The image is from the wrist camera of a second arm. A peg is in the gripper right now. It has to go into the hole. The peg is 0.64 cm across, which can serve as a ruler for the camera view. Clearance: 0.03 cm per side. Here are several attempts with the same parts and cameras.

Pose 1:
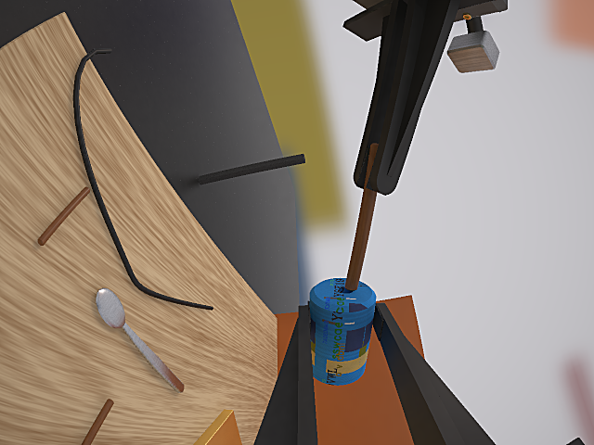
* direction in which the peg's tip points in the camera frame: [-0.15, 0.97, 0.19]
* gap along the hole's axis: 0.5 mm

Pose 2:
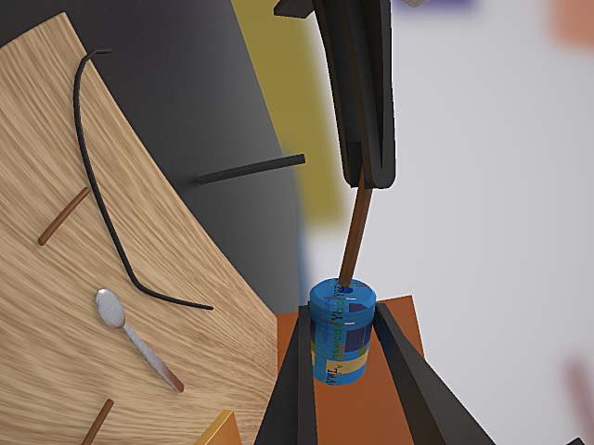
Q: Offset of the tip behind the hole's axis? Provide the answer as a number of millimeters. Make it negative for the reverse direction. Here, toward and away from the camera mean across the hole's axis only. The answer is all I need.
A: -0.9
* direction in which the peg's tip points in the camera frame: [-0.14, 0.94, 0.32]
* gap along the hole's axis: 3.2 mm

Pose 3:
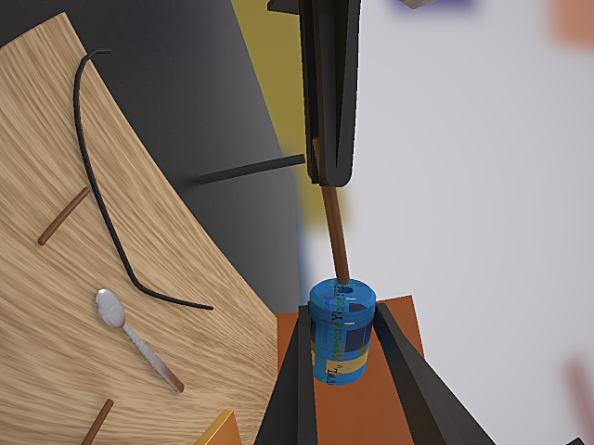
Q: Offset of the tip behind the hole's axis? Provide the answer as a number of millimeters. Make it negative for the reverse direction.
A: 1.2
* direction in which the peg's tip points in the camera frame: [0.19, 0.95, 0.26]
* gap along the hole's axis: 3.4 mm

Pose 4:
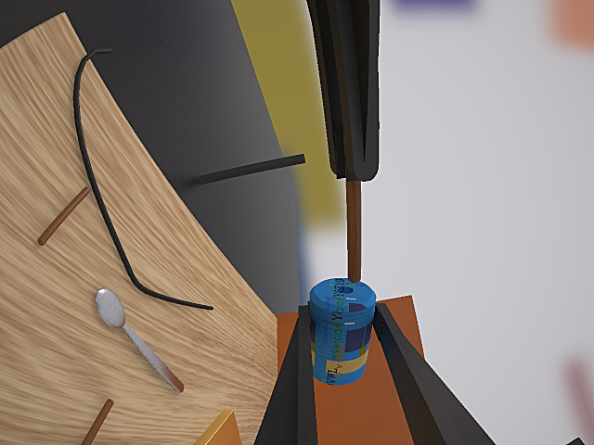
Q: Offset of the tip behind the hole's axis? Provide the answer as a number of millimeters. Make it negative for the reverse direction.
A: -1.8
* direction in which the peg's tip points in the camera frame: [0.08, 0.95, 0.32]
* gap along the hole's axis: 6.5 mm

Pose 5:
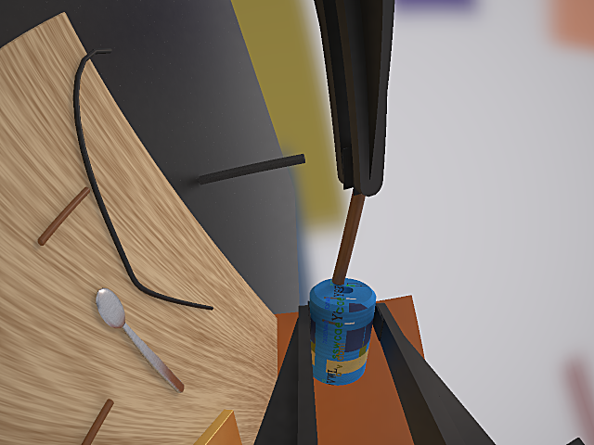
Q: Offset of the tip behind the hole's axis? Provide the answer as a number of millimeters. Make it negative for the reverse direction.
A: 5.8
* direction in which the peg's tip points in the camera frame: [-0.17, 0.94, 0.28]
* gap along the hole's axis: 0.5 mm

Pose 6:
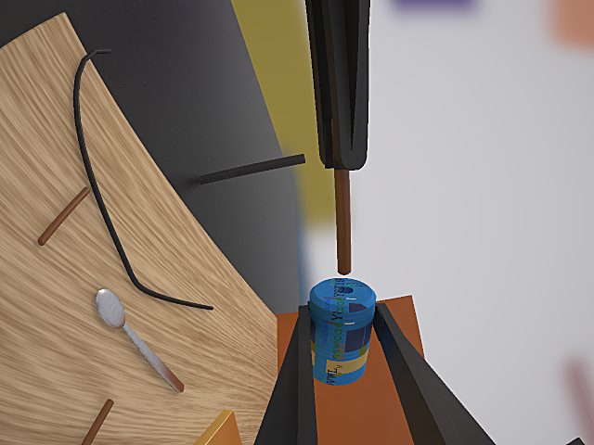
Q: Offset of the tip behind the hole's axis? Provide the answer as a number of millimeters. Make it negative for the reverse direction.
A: -2.2
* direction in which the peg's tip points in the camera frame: [0.07, 0.95, 0.29]
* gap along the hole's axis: 10.2 mm

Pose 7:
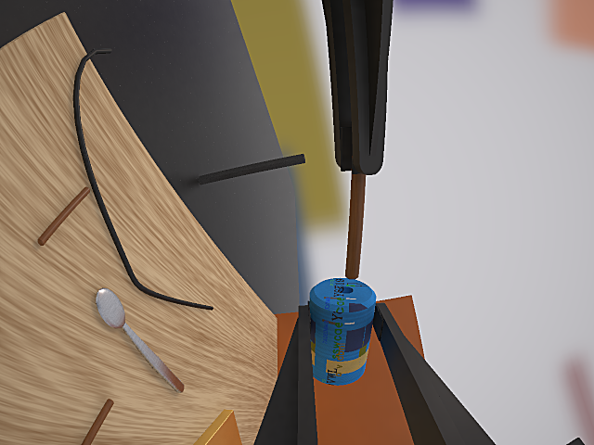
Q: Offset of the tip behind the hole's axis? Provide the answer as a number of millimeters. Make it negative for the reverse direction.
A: -3.6
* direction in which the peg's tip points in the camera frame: [-0.03, 0.98, 0.18]
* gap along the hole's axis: 8.6 mm

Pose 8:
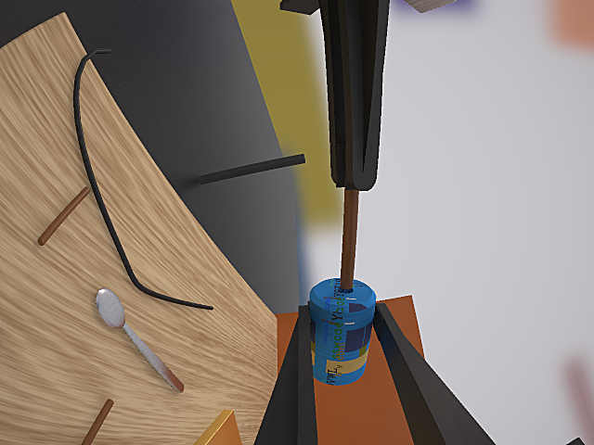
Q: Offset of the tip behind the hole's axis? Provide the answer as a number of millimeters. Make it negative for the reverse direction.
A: 0.0
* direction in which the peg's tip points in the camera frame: [0.00, 0.97, 0.26]
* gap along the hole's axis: 1.3 mm
